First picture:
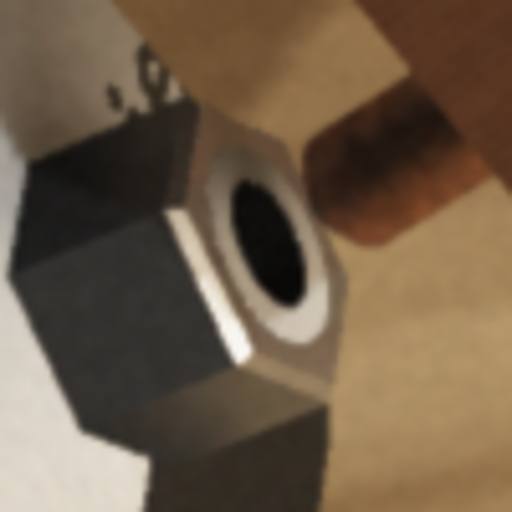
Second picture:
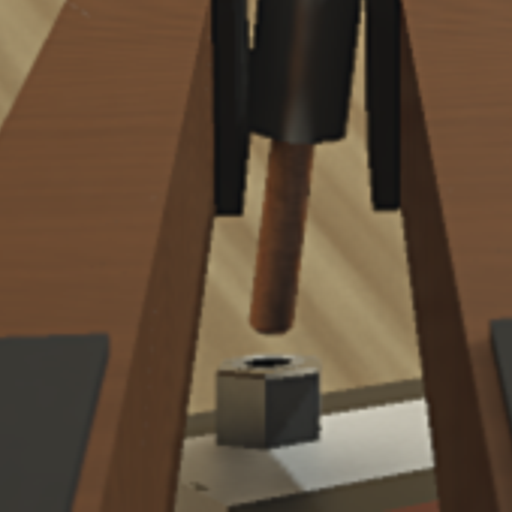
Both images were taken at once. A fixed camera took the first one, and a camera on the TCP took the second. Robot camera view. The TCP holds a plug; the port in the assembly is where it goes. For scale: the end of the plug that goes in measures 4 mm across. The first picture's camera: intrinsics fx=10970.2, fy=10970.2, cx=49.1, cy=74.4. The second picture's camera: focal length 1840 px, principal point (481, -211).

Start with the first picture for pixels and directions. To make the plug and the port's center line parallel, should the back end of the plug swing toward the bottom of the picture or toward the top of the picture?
down
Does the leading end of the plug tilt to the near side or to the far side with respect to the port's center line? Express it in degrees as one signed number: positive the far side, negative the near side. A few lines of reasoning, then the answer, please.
If it were straight, the plug would be seen about 64° from end-on
It's seen about 56° from end-on
Its back end leans 64 - 56 = 8° to the near side, so its leading end points to the far side
=> 8
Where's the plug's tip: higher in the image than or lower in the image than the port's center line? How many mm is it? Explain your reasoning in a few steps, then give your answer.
Leading end at (335, 198), port at (267, 244)
Gap along the axis ≈ 2.8 mm
Pushed straight in, it lands at (258, 231)
Its miss has a component of 16.0 px toward the top of the picture
Scale that way ≈ 32.79 px/mm
Offset = 16.0 / 32.79 = 0.5 mm
=> 0.5 mm higher
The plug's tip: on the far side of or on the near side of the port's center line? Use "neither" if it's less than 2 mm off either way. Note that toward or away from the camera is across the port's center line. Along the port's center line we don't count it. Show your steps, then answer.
The first picture: leading end at (335, 198), port at (267, 244)
The second picture: leading end at (270, 330), port at (268, 362)
Let g be the gap along the axis, d the offset away from the first picture's camera, and s the offset downward in the first picture
s ≈ -0.5 mm
In the first picture it looks 2.4 mm out along the axis: 0.9 g + 0.44 d = 2.4
In the second picture it looks 0.2 mm across the axis (right is positive): -0.99 d + 0.15 s = 0.2
Solving: g = 2.8 mm, d = -0.3 mm
=> neither
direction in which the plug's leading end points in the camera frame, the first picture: [-0.69, 0.45, 0.57]
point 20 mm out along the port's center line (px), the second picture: (266, 133)
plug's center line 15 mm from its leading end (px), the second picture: (290, 163)
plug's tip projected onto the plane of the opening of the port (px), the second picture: (270, 363)
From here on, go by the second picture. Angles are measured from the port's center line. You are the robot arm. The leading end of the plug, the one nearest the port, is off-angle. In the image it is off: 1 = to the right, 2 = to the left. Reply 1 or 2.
2
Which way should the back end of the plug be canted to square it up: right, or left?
It should be canted left.
